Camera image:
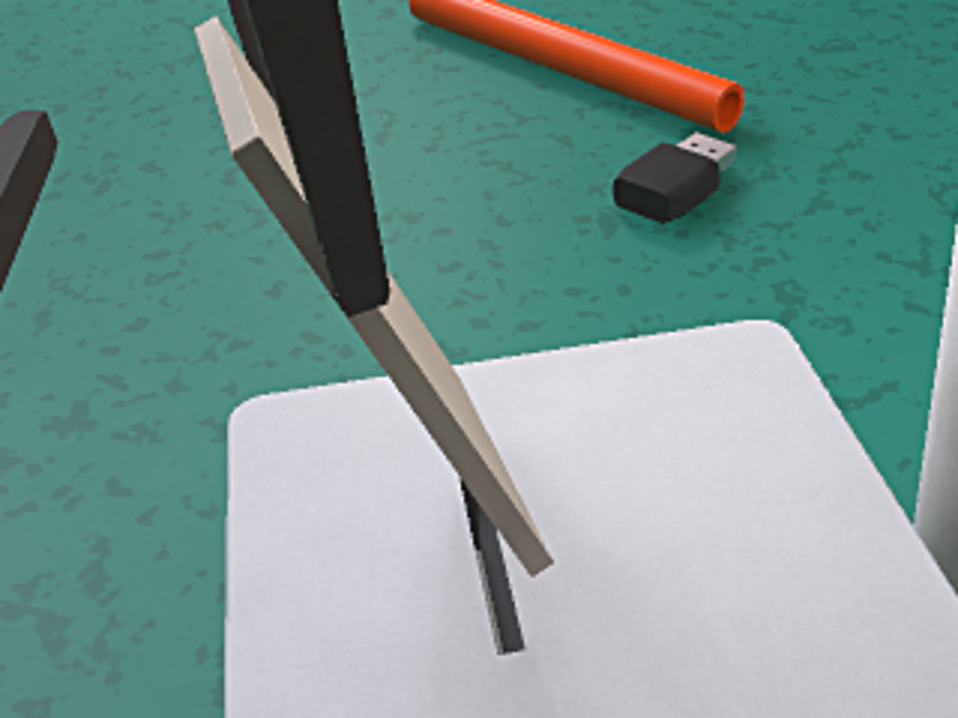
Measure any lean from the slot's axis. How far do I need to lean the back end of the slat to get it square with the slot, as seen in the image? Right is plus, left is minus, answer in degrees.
24°
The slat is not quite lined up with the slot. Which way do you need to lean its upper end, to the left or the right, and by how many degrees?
To the right, 24°
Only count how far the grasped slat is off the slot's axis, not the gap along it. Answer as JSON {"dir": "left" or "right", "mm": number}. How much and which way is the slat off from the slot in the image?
{"dir": "right", "mm": 2}
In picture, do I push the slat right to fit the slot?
No
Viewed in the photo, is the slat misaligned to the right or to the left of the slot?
Right
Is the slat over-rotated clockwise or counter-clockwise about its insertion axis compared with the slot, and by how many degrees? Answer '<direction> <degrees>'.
counter-clockwise 8
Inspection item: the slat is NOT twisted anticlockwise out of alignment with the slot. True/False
False
